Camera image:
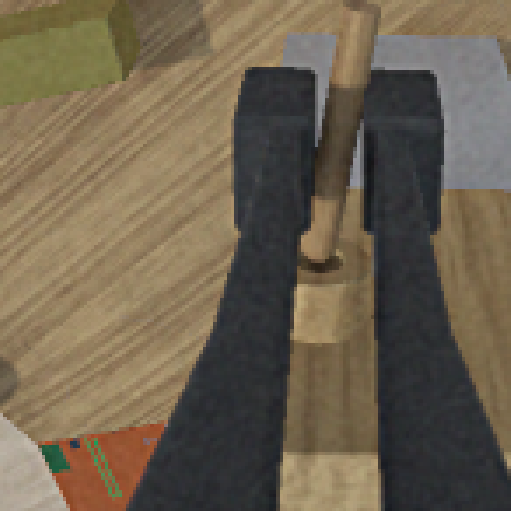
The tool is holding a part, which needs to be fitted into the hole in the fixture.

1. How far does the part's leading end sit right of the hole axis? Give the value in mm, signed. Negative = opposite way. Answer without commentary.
-0.4

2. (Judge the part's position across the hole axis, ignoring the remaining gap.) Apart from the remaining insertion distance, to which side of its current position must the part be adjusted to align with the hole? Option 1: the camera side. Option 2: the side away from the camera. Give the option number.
2

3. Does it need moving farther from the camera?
Yes.

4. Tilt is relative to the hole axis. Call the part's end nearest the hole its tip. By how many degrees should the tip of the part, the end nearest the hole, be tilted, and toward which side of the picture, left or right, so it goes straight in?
8° to the right

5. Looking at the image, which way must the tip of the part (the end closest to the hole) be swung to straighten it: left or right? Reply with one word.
right
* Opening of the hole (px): (319, 259)
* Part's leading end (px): (317, 258)
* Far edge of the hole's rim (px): (320, 248)
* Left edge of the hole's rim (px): (297, 259)
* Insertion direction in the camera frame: [-0.02, 0.94, 0.34]
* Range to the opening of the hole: 16.8 cm
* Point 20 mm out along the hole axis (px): (321, 124)
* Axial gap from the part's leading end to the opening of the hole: 3.4 mm
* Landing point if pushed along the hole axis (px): (316, 280)
